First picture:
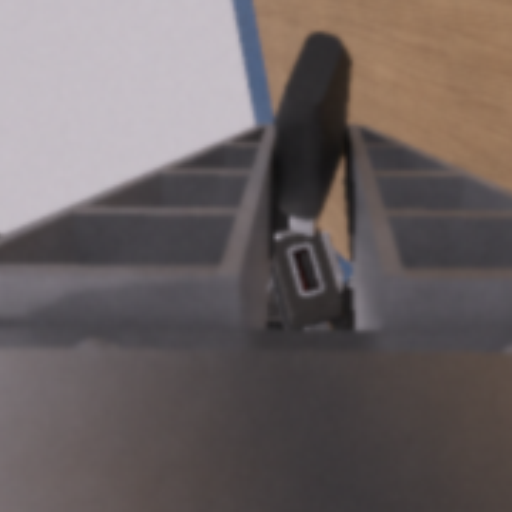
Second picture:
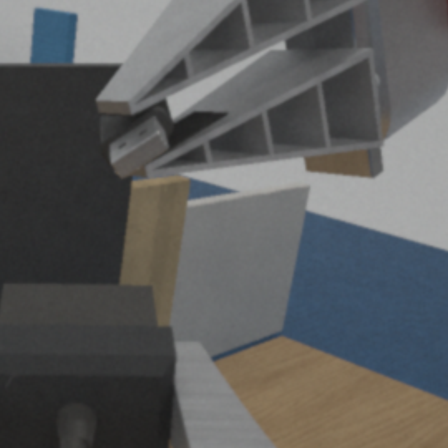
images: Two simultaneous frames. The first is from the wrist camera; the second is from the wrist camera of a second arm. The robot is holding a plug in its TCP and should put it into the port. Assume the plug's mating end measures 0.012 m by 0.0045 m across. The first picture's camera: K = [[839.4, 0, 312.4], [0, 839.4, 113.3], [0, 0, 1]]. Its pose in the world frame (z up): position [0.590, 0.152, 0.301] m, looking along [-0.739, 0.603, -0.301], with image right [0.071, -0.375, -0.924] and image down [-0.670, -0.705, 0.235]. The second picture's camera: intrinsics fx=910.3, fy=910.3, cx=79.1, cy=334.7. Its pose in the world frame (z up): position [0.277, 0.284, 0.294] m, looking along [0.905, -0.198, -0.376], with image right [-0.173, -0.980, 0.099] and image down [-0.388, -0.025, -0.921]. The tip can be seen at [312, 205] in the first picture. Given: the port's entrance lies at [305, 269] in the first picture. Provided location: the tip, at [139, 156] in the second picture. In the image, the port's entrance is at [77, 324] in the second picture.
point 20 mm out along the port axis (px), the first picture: [305, 240]
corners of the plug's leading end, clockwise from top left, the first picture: [311, 173], [334, 181], [313, 237], [290, 229]
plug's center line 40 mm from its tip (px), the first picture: [313, 89]
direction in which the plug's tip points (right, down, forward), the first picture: [0.00, 0.51, 0.86]
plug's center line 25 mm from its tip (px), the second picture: [134, 121]
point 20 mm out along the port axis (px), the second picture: [78, 265]
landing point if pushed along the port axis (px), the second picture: [165, 313]
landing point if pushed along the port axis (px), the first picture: [311, 317]
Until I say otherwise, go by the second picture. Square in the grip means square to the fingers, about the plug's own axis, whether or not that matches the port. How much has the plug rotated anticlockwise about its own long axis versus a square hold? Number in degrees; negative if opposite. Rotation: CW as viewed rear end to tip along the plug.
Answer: -19
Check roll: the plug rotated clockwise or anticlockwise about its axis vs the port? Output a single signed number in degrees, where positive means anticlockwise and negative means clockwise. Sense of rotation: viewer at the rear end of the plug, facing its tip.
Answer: -35
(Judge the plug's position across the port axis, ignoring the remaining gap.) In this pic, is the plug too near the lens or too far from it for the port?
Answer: Too near
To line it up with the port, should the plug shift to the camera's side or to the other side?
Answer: the other side
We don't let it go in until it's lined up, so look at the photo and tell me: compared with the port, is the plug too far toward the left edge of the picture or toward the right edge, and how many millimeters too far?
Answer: Toward the right edge, 12.9 mm
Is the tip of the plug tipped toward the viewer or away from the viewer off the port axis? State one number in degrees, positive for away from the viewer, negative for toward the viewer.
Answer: 0
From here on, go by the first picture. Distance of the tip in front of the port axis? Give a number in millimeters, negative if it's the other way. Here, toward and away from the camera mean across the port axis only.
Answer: 12.8
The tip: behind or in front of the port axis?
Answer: in front
